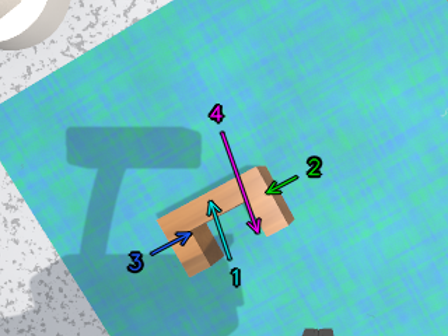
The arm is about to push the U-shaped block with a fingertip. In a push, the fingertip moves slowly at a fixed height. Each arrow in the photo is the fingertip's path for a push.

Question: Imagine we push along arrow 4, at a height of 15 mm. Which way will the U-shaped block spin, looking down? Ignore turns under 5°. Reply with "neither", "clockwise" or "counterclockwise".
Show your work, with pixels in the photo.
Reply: The push goes from (222, 132) to (257, 231).
In the photo, it goes mostly down.
The center of mass is at (225, 213).
The push's line passes right of the center of mass.
Pushing down, right of the center of mass, turns it clockwise.
Answer: clockwise
